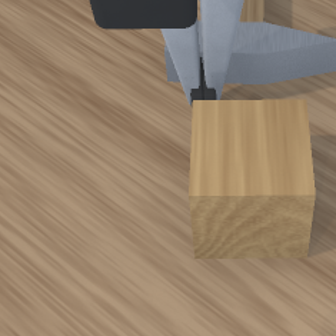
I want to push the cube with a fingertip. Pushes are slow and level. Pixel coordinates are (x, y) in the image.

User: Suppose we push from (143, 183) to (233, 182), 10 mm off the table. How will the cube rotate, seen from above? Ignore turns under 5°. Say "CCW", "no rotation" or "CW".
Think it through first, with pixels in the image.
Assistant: In the image, it goes mostly right.
The center of mass is at (250, 179). Projected to the push's height, it's at (249, 199).
The push's line passes above the center of mass.
Pushing right, above the center of mass, turns it clockwise.
Answer: CW
